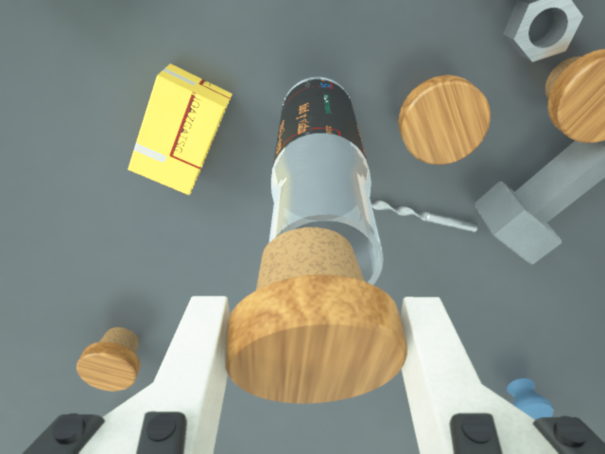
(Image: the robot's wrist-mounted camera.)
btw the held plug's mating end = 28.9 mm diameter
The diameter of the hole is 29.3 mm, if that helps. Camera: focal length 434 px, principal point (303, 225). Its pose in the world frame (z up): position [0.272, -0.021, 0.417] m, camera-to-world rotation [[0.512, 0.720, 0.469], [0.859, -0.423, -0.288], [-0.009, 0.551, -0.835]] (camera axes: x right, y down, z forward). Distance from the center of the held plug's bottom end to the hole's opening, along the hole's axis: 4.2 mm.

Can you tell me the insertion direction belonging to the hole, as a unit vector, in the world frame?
[0.00, 0.00, -1.00]
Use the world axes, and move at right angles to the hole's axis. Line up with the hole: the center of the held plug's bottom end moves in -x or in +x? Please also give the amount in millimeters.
6.8 mm +x
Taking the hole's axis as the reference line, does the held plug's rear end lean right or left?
right
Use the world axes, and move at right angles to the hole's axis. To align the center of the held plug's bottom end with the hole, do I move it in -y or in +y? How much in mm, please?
1.6 mm +y
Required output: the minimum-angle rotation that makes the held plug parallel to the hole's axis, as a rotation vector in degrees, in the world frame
[-3, -13, 0]
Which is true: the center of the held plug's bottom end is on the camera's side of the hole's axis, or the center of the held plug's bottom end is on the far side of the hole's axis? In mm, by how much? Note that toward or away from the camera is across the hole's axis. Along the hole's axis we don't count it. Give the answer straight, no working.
5.2 mm to the camera's side
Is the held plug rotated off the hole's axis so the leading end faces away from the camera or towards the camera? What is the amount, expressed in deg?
13 degrees towards
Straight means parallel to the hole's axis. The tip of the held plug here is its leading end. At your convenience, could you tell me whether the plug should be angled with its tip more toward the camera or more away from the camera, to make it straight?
Away
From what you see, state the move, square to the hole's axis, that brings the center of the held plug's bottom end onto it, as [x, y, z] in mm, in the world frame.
[6.8, 1.6, 0.0]
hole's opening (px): (324, 263)
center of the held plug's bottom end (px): (307, 258)
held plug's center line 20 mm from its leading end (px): (313, 323)
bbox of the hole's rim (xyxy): [274, 220, 376, 301]
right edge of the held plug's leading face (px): (353, 255)
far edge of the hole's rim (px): (325, 301)
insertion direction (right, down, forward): [0.01, -0.55, 0.83]
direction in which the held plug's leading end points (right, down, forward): [-0.06, -0.73, 0.68]
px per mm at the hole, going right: 3.5
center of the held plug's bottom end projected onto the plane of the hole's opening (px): (307, 249)
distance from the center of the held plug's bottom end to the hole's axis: 7.0 mm
